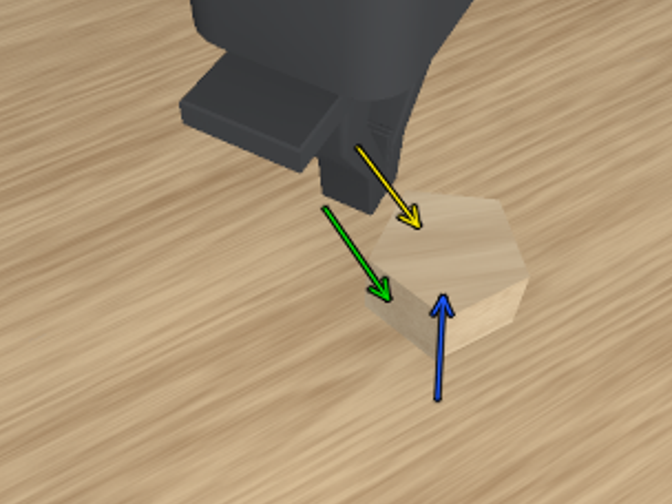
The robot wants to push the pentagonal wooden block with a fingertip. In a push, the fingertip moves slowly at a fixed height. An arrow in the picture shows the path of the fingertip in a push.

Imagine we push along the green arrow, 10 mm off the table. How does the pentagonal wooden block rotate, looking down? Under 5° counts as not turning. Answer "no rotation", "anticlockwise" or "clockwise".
anticlockwise
